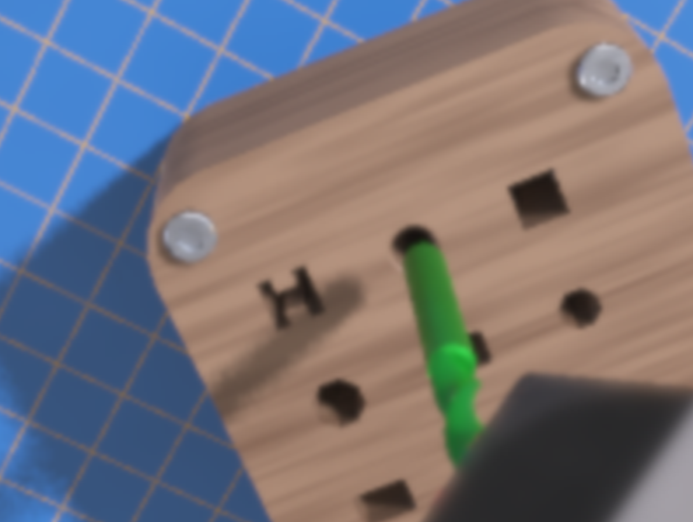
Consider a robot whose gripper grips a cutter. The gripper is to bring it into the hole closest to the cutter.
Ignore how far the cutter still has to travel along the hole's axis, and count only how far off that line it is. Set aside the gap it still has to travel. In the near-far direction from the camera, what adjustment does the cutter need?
Move it farther from the camera.
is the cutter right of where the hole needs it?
yes
